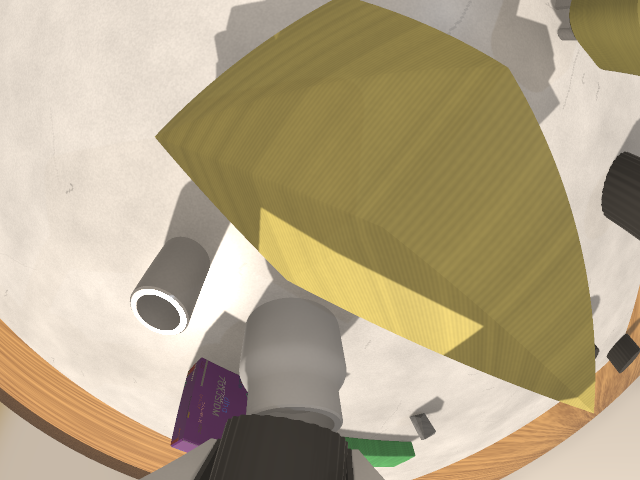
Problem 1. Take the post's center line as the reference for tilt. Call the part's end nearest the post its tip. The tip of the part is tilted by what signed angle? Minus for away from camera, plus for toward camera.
+3.2°

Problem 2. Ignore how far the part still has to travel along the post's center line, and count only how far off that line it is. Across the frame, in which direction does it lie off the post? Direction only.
left

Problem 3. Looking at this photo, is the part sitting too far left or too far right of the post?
It's sitting too far left.

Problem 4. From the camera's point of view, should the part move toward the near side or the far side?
Toward the near side.

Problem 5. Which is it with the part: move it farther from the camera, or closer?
Move it closer to the camera, 1.6 mm.

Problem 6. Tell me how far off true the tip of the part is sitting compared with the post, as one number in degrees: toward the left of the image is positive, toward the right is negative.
-10.1°
